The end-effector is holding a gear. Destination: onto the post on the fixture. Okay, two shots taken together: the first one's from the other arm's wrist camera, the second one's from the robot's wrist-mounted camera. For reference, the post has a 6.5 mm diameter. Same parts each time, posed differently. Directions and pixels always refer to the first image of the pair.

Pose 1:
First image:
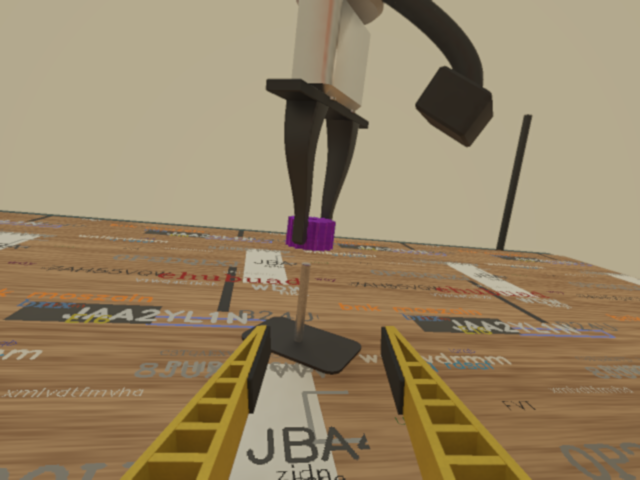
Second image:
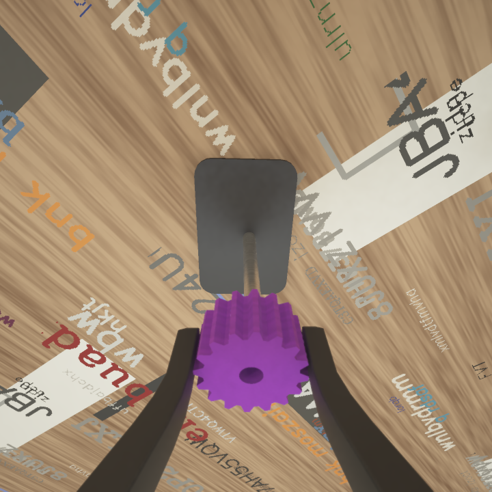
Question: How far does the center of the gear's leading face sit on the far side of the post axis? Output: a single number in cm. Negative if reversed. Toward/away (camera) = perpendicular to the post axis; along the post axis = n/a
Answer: 0.11

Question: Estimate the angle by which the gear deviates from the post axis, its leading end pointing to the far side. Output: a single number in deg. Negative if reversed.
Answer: -1

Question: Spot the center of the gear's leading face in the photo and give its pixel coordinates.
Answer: (309, 246)

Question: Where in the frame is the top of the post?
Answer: (306, 263)

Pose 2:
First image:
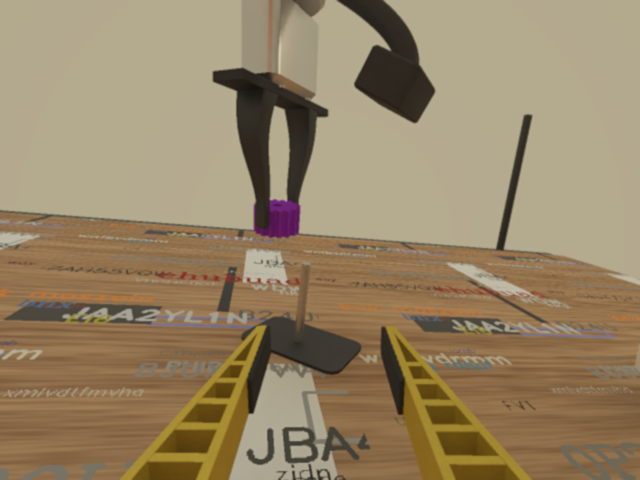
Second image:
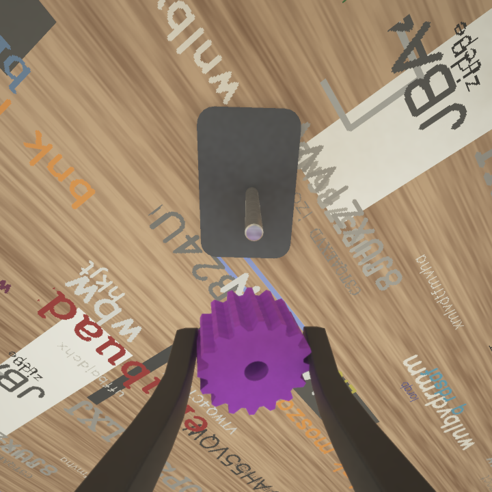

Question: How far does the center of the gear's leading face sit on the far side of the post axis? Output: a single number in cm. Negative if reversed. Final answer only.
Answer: 1.63

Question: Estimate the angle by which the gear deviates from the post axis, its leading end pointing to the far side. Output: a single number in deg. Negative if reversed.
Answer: 9

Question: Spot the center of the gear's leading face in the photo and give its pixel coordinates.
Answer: (276, 230)

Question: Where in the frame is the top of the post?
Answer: (306, 263)

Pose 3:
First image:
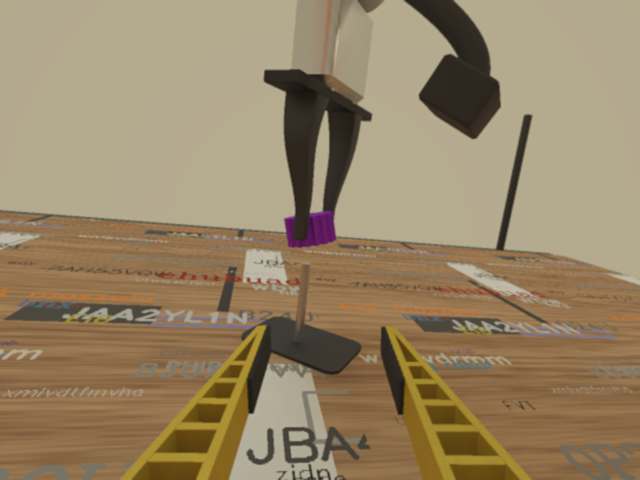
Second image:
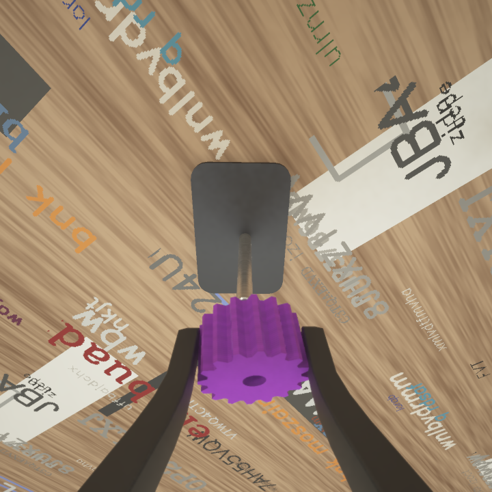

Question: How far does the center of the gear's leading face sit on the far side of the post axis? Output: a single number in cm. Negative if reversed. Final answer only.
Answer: -0.32

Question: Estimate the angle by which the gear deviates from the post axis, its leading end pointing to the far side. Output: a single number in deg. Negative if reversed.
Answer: -2

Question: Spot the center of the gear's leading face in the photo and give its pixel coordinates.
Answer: (312, 242)

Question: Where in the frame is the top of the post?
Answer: (306, 263)

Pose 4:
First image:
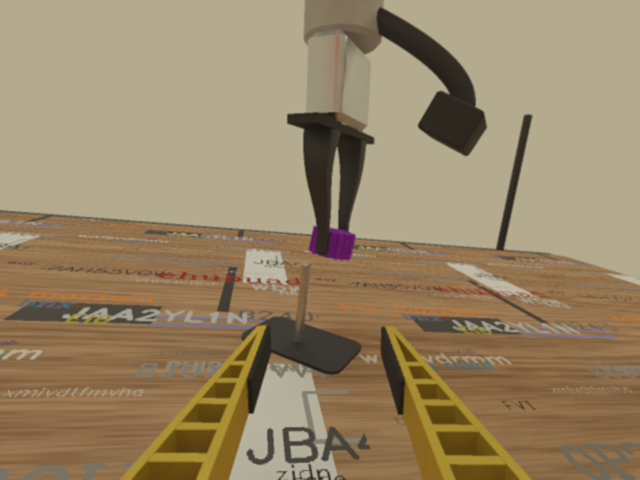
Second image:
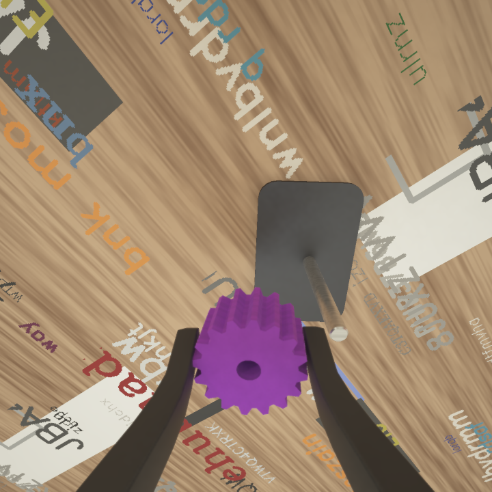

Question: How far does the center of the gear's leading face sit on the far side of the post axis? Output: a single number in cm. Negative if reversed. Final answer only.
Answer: 2.54

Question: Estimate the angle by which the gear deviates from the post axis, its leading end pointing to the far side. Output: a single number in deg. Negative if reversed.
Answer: -3

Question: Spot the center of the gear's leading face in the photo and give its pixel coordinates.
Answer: (329, 254)

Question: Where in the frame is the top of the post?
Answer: (306, 263)
